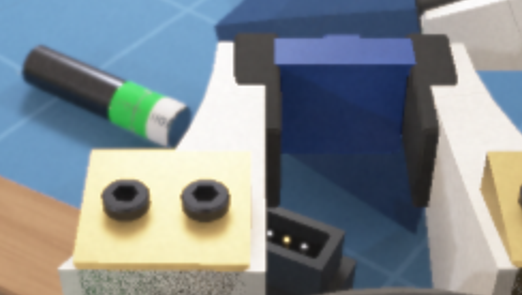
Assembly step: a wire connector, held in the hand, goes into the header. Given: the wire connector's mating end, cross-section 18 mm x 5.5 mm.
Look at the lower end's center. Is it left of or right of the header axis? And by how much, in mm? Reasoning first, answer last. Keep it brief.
Lower end at (338, 142), header at (269, 226)
Gap along the axis ≈ 15.1 mm
Pushed straight in, it lands at (330, 213)
Its miss has a component of 59.3 px right
Scale that way ≈ 6.32 px/mm
Offset = 59.3 / 6.32 = 9.4 mm
=> Right, 9.4 mm
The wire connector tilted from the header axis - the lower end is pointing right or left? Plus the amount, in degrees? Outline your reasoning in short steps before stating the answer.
Lower end at (338, 142)
10 mm back along its center line: (341, 90)
If it were straight, that would be at (344, 90)
The difference has a component of 2.4 px left
At about 6.94 px/mm, that's 2.4 / 6.94 = 0.3 mm
Its upper end leans asin(0.3 / 10) = 2° that way, so its lower end points right
=> Right, 2°
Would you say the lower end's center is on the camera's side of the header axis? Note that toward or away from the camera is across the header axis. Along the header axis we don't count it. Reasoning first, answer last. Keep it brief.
Lower end at (338, 142), header at (269, 226)
Gap along the axis ≈ 15.1 mm
Pushed straight in, it lands at (330, 213)
Its miss has a component of 18.6 px away from the camera
Scale that way ≈ 4.48 px/mm
Offset = 18.6 / 4.48 = 4.2 mm
=> No
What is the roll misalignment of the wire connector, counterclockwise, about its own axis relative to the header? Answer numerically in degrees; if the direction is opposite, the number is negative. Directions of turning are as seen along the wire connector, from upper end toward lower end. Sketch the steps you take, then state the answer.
Across its lower end, its midline runs from (278, 142) to (398, 142)
Matched to the header, that would run from (284, 125) to (394, 160)
So it's rolled about 26° counterclockwise
=> +26
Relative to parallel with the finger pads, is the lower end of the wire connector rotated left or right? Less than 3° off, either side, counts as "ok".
ok
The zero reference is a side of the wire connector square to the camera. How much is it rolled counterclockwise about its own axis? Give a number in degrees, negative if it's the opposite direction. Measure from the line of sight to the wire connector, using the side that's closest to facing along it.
+6
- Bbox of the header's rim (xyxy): [208, 195, 332, 260]
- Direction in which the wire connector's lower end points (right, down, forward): [0.00, 0.77, 0.64]
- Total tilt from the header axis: 2°
